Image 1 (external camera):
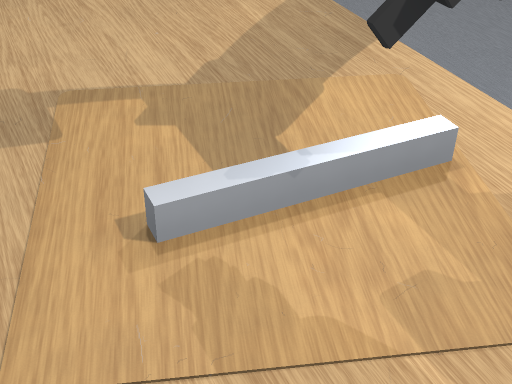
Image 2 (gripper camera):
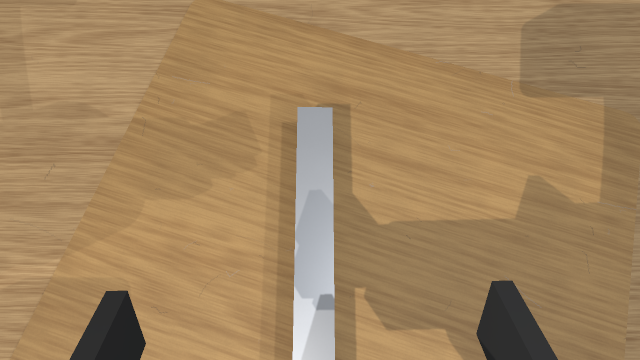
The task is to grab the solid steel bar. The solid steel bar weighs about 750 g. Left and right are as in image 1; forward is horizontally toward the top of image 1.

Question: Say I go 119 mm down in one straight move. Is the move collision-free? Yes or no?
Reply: No
